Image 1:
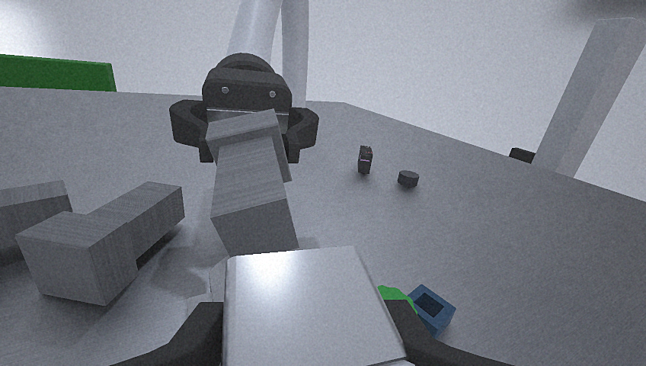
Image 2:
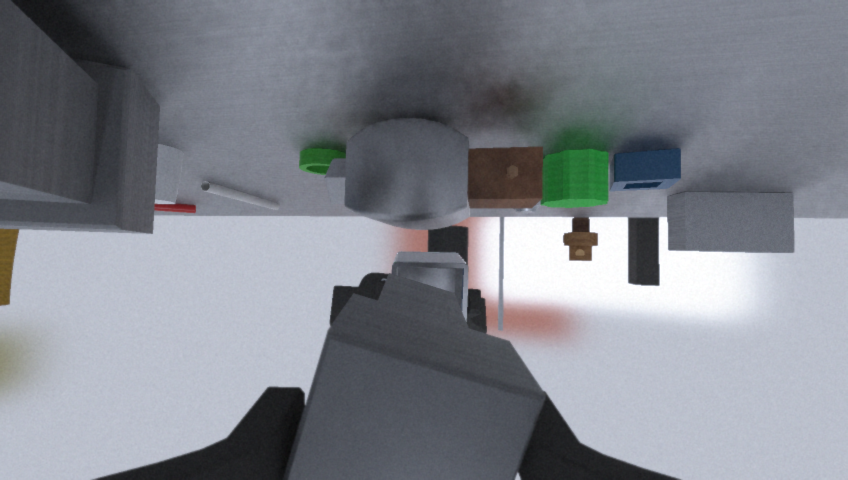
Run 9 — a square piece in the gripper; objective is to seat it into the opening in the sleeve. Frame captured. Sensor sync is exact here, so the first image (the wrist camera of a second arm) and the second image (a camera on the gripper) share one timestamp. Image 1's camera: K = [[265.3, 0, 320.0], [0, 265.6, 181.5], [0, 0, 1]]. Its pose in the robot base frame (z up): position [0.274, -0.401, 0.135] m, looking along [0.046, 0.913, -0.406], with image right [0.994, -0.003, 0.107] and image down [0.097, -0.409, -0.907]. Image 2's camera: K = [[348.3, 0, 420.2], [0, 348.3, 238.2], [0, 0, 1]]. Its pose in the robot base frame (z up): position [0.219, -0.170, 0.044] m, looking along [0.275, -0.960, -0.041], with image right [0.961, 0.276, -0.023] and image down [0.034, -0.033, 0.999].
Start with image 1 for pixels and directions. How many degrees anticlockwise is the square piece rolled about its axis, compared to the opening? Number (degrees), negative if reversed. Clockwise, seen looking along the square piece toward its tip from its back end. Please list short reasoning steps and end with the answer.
Across its tip, its midline runs from (223, 243) to (293, 224)
Matched to the opening, that would run from (221, 236) to (293, 231)
So it's rolled about 16° clockwise
Answer: -16
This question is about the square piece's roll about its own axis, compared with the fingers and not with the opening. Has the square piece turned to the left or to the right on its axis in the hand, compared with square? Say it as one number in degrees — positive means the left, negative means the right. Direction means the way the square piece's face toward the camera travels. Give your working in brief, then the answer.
Across its tip, its midline runs from (223, 243) to (293, 224)
Square in the fingers, that would run from (221, 236) to (293, 231)
So it's rolled about 16° to the left
Answer: 16
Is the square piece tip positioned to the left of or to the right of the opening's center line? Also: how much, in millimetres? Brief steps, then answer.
Tip at (258, 234), opening at (291, 291)
Gap along the axis ≈ 29.0 mm
Pushed straight in, it lands at (264, 298)
Its miss has a component of 28.2 px to the left
Scale that way ≈ 3.23 px/mm
Offset = 28.2 / 3.23 = 8.7 mm
Answer: left, 8.7 mm
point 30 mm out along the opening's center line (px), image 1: (280, 227)
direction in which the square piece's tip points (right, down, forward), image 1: [0.25, 0.54, -0.80]
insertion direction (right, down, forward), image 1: [0.25, 0.54, -0.80]
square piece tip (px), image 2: (411, 314)
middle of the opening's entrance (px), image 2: (429, 300)
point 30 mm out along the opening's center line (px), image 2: (431, 319)
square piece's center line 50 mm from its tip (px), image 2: (408, 371)
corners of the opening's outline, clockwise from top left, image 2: (397, 267), (462, 269), (460, 331), (396, 330)
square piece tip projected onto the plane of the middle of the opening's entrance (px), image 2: (412, 296)
